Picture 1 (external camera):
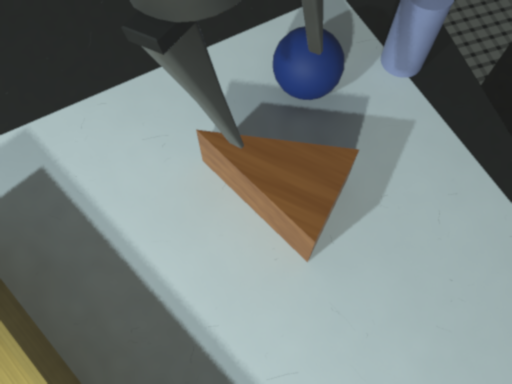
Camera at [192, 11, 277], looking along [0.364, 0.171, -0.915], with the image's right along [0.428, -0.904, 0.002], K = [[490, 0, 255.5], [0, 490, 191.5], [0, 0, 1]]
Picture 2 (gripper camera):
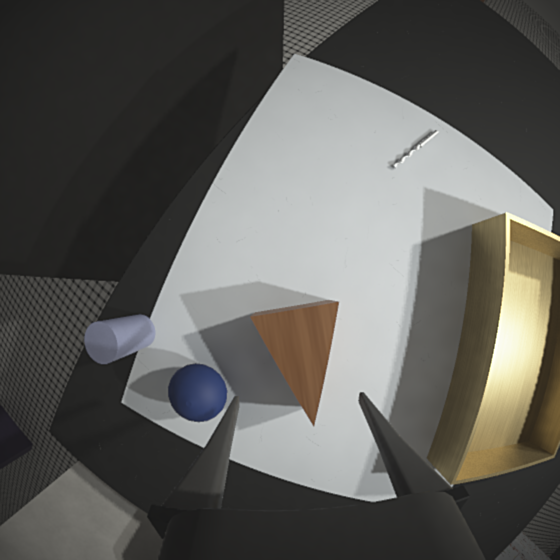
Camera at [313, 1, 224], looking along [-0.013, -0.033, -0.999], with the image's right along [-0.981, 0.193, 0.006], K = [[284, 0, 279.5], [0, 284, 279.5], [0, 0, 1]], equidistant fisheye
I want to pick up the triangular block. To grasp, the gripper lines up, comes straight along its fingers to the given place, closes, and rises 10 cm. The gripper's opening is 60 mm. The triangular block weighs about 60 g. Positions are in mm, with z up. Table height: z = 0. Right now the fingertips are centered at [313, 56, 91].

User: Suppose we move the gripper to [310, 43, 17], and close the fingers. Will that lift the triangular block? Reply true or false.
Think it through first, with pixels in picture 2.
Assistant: Open fingertips: [253, 346] and [333, 344]
Their height above the table: 17 mm
Way in: clear.
The fingers overlap it by 23 mm from their tips.
Width at the pads: 42 mm
Once gripped, the pads press on it about 20° from head-on.
Weight: about 60 g
Center of mass: [299, 346]
The pads can hold that.
Answer: true
